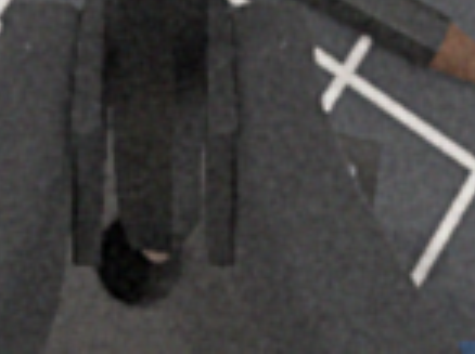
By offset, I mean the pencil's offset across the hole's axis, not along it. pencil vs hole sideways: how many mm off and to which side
2.1 mm, right
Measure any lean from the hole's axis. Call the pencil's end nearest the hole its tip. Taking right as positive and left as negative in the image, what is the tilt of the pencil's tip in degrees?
11°
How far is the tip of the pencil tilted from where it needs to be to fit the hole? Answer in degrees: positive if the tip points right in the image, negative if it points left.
+11°
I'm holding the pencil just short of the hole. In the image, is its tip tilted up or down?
Down
